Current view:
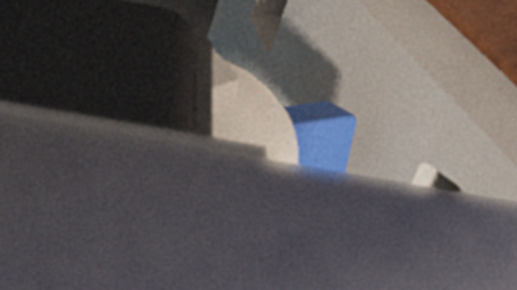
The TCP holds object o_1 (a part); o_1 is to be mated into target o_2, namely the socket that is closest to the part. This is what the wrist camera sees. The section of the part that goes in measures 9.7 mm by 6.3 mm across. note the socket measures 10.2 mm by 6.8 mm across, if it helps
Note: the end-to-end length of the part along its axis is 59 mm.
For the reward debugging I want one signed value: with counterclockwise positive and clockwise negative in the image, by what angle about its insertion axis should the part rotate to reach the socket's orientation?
-7.5°

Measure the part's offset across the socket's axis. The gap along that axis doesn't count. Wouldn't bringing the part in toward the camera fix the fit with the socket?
Yes

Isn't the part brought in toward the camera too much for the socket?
No

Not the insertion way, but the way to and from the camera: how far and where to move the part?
9.4 mm closer to the camera

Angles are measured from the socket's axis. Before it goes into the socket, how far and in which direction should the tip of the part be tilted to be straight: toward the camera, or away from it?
2.7° away from the camera

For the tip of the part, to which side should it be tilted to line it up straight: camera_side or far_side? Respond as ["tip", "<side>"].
["tip", "far_side"]

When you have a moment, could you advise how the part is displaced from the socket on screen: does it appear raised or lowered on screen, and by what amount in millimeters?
Raised, 8.7 mm

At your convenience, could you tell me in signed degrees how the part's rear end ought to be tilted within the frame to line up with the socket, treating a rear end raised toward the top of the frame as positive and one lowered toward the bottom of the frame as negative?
+2.4°
